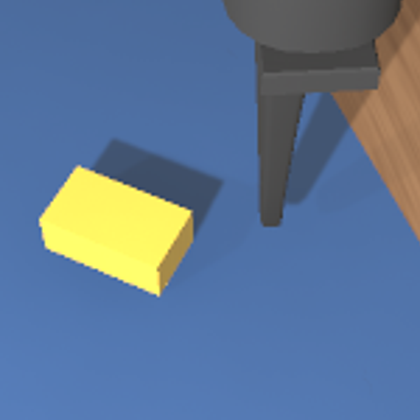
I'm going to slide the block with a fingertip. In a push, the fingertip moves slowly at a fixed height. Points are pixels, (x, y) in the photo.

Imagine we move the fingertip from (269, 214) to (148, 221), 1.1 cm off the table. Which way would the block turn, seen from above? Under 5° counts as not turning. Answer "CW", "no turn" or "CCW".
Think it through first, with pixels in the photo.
In the photo, it goes mostly left.
The center of mass is at (118, 229). Projected to the push's height, it's at (117, 223).
The push's line passes through the center of mass.
Pushing left, through the center of mass, slides it with almost no turn.
Answer: no turn
